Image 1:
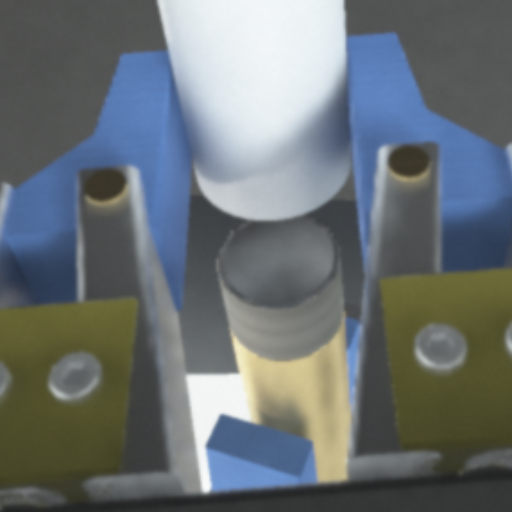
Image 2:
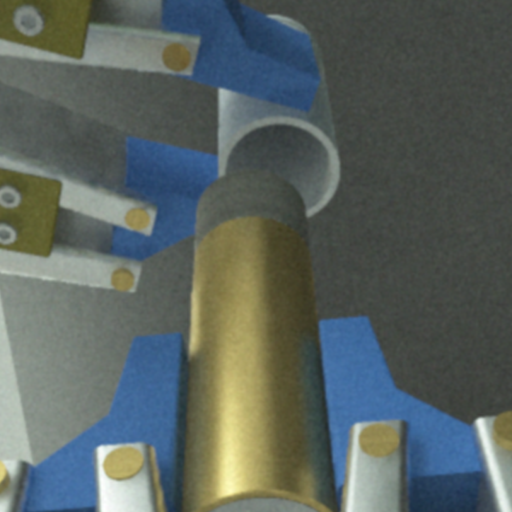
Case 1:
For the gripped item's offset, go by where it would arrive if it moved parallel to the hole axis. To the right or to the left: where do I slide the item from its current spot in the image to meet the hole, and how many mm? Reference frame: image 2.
To the right, 5.1 mm
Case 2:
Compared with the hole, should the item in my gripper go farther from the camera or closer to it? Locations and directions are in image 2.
It should go farther from the camera.
